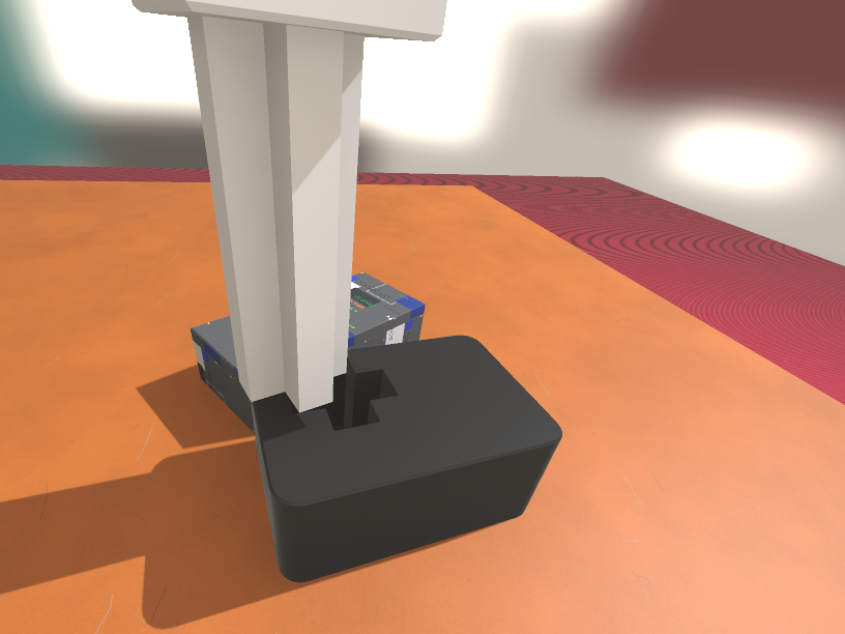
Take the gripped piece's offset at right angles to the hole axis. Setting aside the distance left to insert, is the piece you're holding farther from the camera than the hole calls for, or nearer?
Nearer
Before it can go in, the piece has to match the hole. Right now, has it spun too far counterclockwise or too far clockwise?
counterclockwise
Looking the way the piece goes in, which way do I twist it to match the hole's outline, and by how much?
Clockwise, 12°
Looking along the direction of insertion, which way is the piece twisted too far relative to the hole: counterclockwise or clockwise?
counterclockwise
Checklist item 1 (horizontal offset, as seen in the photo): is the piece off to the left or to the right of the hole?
Left
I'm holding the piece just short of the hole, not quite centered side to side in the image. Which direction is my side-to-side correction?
Rightward.
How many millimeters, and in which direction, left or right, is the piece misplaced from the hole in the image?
14.9 mm, left
